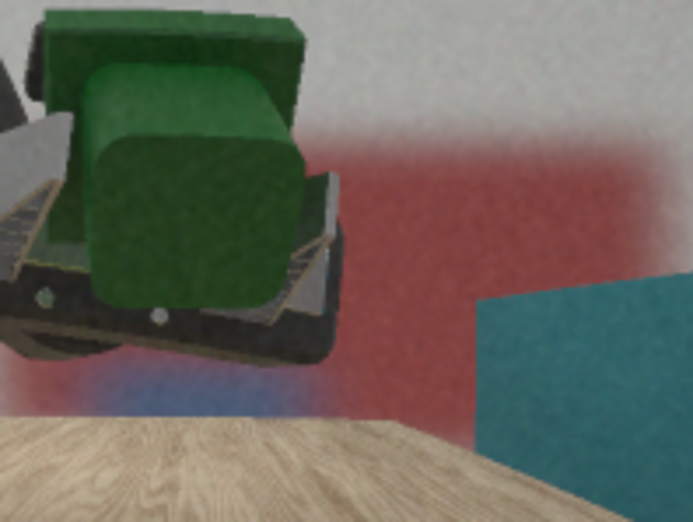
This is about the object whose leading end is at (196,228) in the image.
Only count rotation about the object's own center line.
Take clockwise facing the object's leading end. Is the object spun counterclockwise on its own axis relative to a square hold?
Yes
